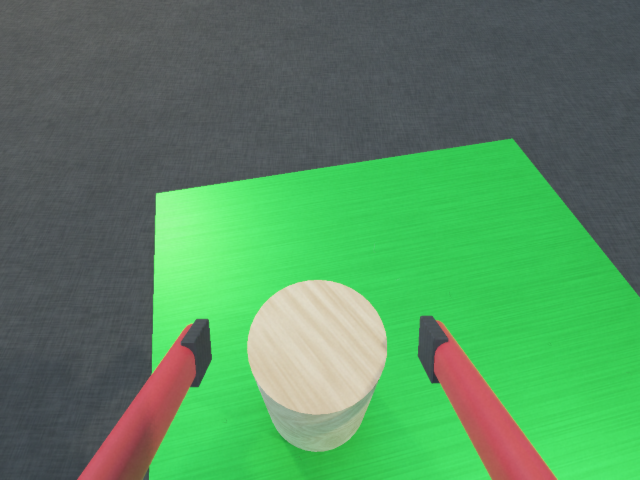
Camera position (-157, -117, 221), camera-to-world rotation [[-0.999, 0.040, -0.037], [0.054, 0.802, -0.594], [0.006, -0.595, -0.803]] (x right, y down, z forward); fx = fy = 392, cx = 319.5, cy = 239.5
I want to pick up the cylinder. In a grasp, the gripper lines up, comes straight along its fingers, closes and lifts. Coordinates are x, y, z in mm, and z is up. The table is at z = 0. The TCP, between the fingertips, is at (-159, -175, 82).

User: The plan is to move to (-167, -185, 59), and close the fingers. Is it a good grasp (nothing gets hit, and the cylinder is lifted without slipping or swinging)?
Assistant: Yes.

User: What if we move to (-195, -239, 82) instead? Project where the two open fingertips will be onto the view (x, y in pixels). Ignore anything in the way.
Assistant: (303, 205) and (466, 204)

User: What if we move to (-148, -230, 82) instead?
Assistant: (200, 223) and (370, 221)

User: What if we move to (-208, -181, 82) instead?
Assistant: (341, 317) and (540, 315)

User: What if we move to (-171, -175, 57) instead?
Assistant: (251, 361) and (433, 358)
